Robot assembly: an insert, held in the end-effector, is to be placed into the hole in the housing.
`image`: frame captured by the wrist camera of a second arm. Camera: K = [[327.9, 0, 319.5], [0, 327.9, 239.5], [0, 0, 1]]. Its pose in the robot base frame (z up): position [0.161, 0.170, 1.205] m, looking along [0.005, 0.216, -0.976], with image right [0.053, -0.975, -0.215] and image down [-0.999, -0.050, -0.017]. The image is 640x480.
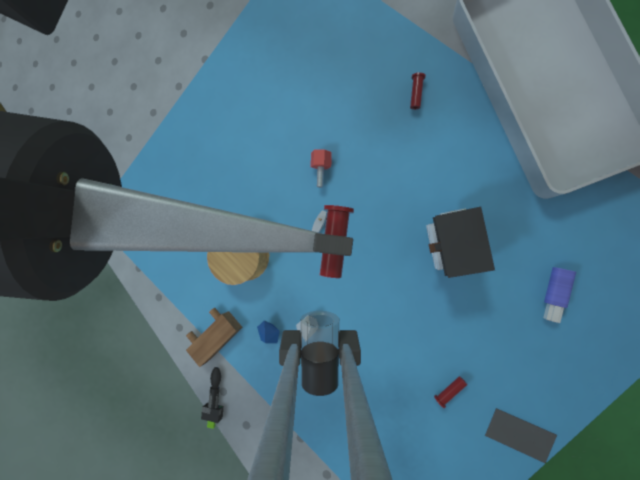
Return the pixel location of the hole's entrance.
(319, 319)
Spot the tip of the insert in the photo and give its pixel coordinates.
(330, 276)
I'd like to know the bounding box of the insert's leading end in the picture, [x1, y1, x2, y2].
[319, 274, 341, 278]
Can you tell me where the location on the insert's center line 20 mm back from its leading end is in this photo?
(335, 234)
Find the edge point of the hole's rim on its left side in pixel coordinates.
(306, 319)
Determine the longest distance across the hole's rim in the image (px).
26
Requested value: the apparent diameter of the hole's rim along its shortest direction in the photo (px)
12
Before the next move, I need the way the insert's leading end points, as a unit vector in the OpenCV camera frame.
[-0.12, 0.99, 0.02]
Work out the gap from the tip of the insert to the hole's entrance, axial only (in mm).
16
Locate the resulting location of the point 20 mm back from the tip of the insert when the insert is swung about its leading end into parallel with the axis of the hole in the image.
(330, 235)
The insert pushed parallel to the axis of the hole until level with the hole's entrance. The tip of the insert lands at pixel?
(330, 307)
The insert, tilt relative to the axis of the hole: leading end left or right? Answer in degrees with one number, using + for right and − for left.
-7
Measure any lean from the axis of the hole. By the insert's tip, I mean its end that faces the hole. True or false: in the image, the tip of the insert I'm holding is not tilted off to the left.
False
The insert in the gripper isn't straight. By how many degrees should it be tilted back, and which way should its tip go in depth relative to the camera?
12°, tip away from the camera
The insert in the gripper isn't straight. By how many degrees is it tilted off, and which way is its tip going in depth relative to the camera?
12°, tip toward the camera
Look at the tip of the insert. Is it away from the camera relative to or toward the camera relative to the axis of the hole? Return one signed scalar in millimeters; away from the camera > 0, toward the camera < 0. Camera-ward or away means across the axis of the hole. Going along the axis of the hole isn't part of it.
12
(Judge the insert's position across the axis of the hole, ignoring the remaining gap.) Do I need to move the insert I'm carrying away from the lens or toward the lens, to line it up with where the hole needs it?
I need to move it toward the lens.
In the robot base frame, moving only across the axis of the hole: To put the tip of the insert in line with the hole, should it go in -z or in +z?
+z
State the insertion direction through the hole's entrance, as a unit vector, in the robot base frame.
[-0.97, 0.00, -0.24]
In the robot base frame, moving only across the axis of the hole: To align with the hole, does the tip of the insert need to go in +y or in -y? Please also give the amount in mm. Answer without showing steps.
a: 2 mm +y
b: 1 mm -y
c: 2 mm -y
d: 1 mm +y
a
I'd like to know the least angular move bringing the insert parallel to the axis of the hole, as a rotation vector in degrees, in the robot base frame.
[-1, -13, 4]
